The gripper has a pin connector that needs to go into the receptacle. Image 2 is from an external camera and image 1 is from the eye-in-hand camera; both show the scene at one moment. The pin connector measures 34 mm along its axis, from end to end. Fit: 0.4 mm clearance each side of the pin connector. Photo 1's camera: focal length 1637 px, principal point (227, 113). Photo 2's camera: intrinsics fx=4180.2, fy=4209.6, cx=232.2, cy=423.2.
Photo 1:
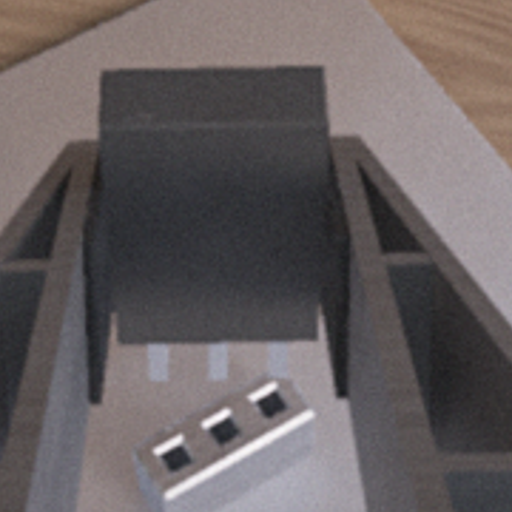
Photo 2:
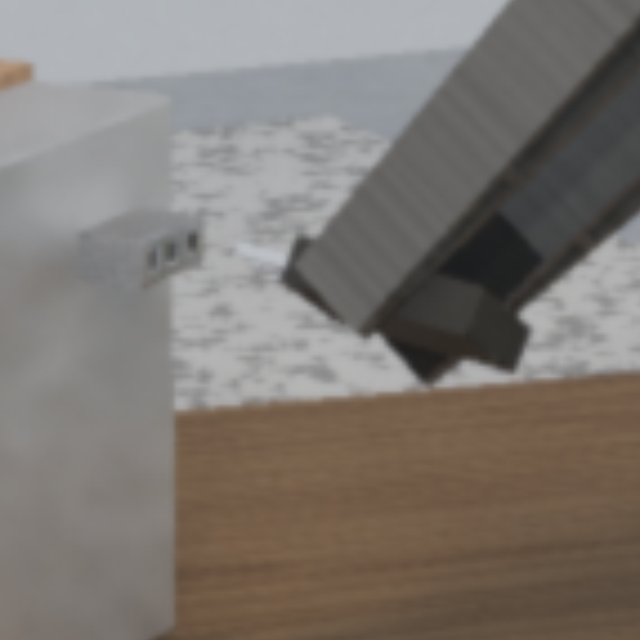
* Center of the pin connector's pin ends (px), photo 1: (218, 372)
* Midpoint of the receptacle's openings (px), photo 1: (223, 428)
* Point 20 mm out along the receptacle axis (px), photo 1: (215, 324)
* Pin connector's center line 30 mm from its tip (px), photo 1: (213, 133)
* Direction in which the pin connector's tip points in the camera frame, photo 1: [0.01, 0.69, 0.72]
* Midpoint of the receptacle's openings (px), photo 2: (174, 251)
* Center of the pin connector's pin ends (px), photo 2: (257, 262)
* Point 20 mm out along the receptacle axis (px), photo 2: (320, 270)
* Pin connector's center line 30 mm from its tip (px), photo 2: (470, 323)
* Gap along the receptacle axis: 11 mm
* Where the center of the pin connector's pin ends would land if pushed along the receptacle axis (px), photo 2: (174, 251)
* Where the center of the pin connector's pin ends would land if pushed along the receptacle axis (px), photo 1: (222, 429)
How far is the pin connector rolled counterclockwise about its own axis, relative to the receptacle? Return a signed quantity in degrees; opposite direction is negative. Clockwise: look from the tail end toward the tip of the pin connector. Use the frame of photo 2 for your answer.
-30
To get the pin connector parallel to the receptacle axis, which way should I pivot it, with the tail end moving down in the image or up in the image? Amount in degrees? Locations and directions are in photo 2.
Up, 8 deg
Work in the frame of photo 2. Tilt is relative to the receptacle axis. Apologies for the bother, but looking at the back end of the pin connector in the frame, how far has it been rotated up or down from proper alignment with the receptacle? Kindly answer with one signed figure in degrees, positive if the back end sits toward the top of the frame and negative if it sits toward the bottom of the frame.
-8°
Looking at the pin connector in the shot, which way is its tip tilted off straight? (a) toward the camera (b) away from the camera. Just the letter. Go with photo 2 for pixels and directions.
b
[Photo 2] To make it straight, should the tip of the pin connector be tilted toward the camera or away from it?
The tip should be tilted 4° toward the camera.
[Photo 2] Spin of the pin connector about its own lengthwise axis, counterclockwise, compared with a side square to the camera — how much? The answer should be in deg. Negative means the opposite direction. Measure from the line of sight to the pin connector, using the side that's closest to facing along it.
-10
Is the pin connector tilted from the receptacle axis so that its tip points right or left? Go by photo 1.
Left
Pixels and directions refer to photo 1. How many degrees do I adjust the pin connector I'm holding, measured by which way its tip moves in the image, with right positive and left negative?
2°
